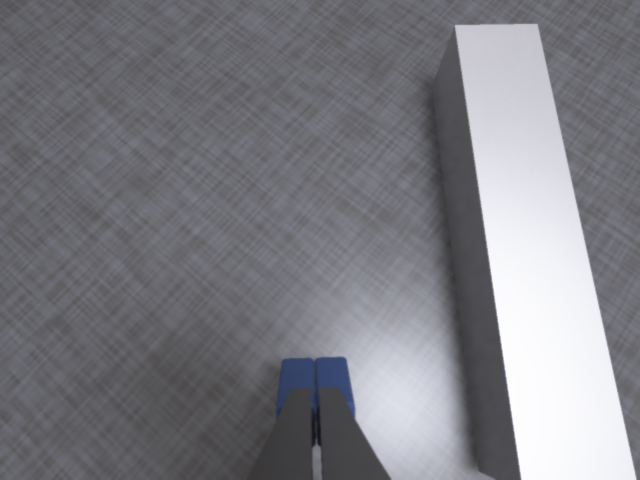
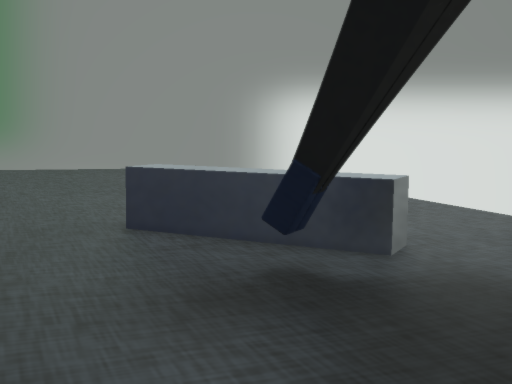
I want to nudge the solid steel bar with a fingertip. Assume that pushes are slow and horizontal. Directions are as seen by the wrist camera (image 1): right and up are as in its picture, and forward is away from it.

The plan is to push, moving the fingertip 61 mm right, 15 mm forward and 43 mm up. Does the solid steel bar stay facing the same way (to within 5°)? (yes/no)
yes

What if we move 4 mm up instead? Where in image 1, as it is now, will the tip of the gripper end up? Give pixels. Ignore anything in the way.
(314, 362)

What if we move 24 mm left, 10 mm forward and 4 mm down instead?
(237, 379)

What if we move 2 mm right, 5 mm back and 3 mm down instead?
(322, 393)

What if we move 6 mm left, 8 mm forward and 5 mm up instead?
(293, 349)
